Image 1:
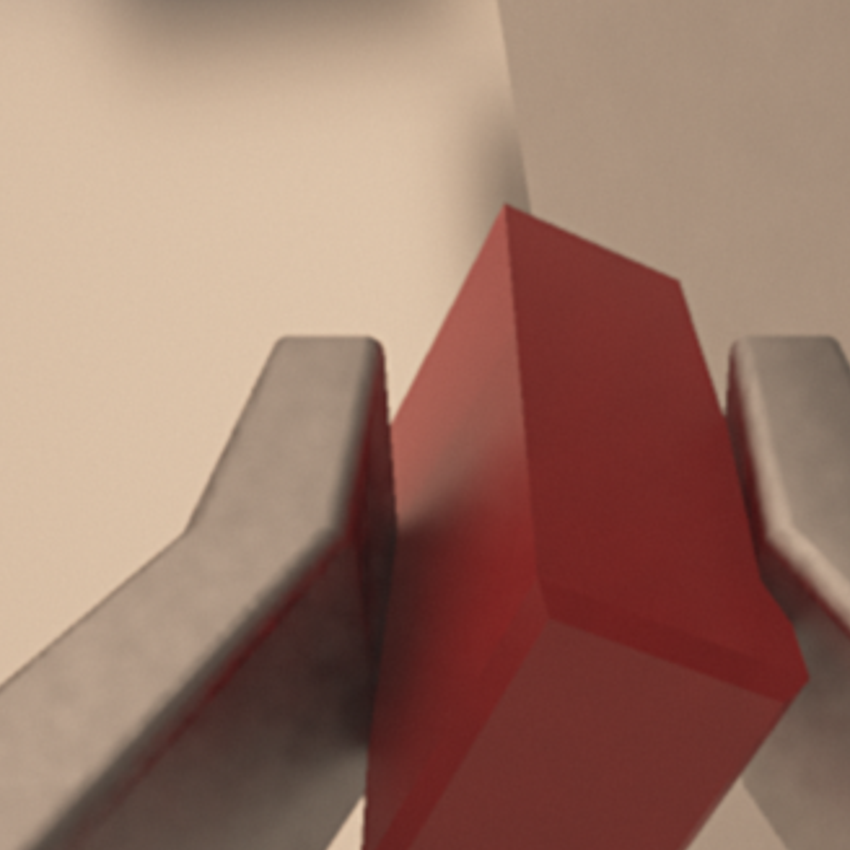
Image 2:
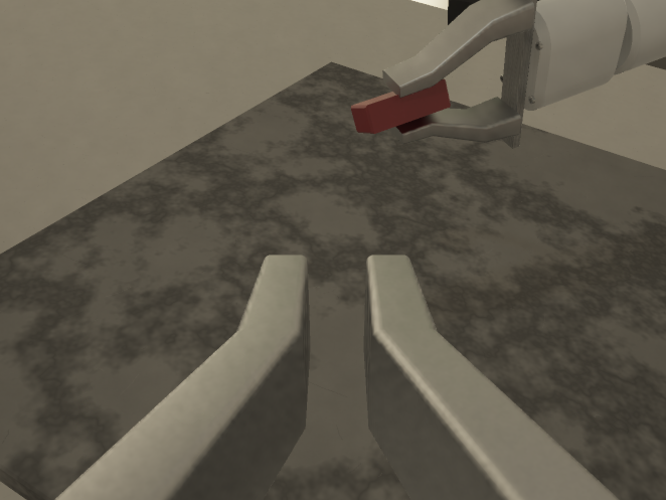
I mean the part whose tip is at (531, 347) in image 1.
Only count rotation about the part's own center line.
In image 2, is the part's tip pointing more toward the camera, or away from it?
toward
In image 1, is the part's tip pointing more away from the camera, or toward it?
away
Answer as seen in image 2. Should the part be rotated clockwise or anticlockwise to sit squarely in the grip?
clockwise
